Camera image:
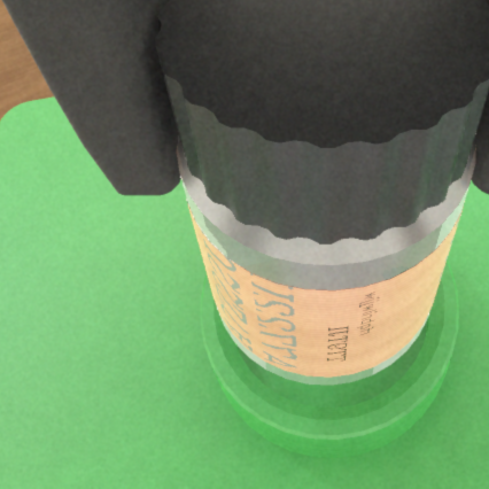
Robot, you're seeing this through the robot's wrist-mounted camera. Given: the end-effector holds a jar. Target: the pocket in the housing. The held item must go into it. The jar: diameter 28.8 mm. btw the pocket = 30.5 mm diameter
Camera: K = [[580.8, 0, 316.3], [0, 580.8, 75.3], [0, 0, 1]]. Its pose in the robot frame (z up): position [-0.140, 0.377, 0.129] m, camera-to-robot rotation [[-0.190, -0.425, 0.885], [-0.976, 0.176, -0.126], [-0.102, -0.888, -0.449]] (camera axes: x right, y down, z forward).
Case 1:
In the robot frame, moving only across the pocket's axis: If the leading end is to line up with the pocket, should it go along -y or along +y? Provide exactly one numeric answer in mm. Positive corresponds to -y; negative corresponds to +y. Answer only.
1.0

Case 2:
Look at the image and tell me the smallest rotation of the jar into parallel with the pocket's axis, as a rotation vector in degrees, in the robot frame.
[-2, 0, -1]

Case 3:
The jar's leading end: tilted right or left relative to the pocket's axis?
Left

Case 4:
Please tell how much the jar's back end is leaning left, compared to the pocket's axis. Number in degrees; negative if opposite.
-2.2

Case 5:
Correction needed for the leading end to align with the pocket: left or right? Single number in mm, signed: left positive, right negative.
-0.5

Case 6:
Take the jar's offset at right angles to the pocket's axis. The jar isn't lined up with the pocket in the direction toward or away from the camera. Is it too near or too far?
Too near

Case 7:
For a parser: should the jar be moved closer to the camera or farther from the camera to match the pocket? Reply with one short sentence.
It should be moved farther from the camera.

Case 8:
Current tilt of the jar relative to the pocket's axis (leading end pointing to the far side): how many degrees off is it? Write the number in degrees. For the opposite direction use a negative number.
0.1

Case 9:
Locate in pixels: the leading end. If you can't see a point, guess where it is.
[323, 273]

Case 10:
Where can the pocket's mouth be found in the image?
[328, 291]

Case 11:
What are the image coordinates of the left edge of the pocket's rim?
[227, 297]

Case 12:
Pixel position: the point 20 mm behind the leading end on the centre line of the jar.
[325, 186]

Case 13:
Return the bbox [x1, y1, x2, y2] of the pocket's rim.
[227, 205, 430, 402]

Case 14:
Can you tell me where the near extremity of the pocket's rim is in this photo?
[335, 402]

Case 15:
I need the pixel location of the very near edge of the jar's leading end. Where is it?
[329, 372]

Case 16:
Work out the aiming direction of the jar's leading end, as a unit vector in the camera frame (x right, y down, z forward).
[0.00, 0.72, 0.70]

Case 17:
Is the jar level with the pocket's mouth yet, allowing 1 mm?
No

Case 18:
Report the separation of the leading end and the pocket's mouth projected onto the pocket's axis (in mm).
11.2

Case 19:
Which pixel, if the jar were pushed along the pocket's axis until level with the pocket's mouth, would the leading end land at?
[325, 310]
